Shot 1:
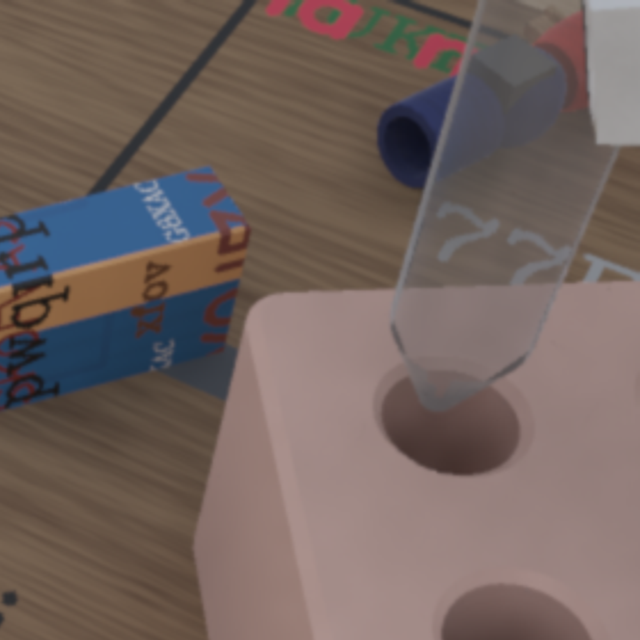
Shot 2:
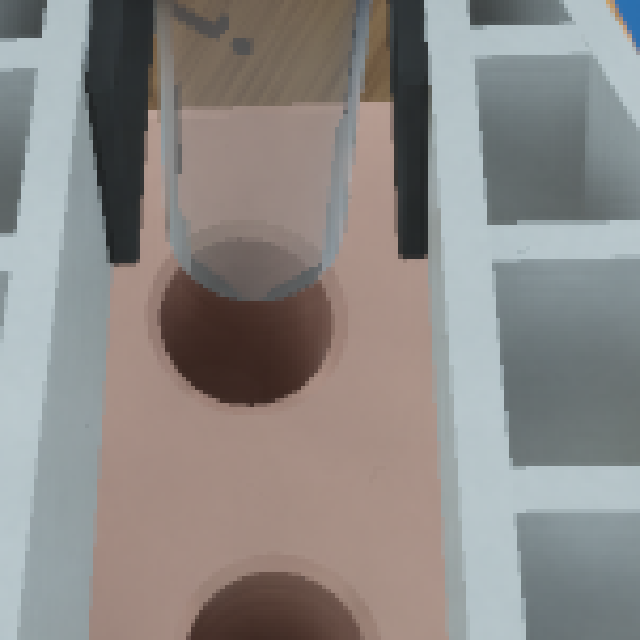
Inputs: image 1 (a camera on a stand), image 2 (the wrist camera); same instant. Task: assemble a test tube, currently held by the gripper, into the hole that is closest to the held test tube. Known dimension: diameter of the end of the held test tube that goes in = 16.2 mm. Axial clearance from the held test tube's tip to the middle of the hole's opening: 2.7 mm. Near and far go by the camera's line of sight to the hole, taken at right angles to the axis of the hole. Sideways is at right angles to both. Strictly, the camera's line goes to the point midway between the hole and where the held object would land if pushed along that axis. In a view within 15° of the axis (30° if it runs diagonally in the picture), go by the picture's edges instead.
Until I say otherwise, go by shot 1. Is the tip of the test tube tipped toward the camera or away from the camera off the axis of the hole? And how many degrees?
Away, 7 deg
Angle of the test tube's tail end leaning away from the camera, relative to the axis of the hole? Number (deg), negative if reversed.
-7
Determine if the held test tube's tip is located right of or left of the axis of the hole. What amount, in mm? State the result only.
Left, 2.5 mm
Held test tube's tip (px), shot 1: (436, 398)
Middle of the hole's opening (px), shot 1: (453, 414)
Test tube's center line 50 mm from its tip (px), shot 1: (546, 90)
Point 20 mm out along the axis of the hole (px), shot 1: (501, 299)
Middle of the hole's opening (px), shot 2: (247, 316)
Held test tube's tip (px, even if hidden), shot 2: (253, 280)
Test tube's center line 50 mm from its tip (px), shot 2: (261, 26)
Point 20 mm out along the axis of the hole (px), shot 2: (271, 246)
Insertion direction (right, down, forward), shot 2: [-0.10, 0.43, 0.89]
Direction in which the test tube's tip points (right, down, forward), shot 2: [-0.01, 0.50, 0.87]
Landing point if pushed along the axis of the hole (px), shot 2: (250, 289)
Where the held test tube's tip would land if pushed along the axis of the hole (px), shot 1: (430, 412)
